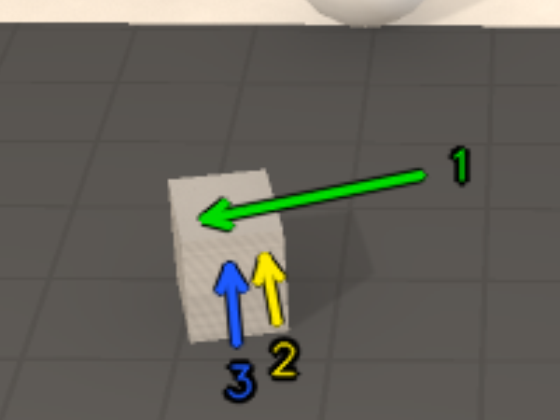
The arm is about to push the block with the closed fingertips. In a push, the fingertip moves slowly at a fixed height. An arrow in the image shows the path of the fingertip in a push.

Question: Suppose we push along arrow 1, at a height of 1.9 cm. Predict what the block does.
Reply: It slides, and turns counterclockwise by about 55° (seen from above).
